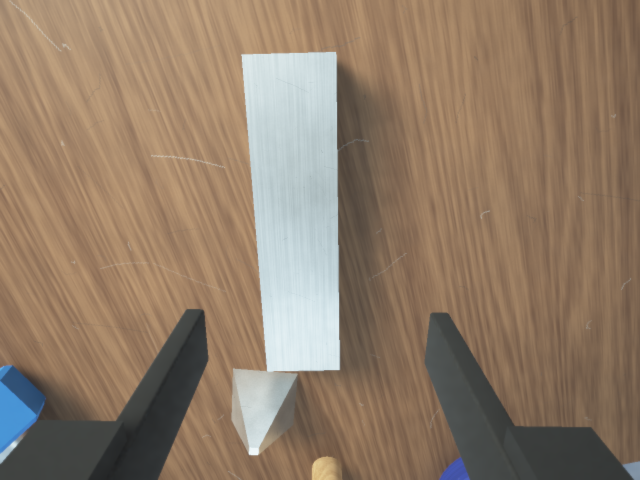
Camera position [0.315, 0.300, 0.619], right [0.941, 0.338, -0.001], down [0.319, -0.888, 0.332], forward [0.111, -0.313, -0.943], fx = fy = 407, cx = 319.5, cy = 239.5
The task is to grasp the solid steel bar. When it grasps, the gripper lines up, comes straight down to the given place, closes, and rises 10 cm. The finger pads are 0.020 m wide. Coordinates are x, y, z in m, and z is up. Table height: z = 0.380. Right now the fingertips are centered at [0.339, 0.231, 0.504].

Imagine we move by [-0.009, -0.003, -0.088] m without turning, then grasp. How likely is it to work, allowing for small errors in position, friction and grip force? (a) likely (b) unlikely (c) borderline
b

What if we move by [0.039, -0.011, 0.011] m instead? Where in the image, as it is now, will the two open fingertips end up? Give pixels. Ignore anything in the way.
[307, 416] and [530, 419]

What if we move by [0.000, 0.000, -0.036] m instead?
[230, 285] and [404, 288]

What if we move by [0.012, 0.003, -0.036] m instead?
[260, 288] and [433, 291]

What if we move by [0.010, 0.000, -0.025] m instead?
[250, 306] and [435, 309]
